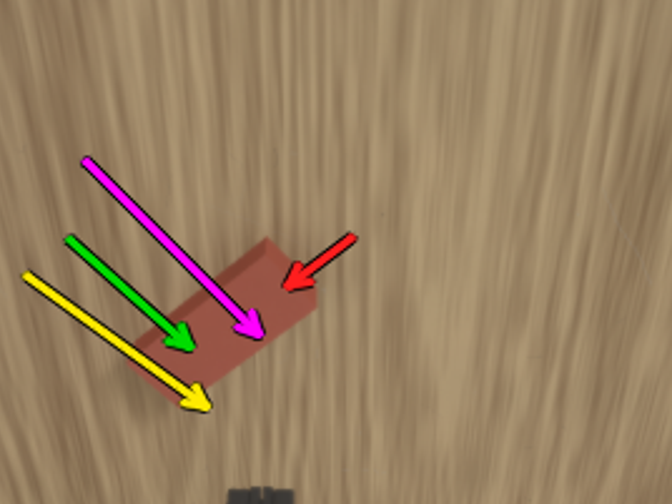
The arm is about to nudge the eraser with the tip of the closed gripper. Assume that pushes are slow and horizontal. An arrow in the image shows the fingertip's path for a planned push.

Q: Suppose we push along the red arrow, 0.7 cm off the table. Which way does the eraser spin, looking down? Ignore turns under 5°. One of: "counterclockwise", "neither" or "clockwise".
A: neither
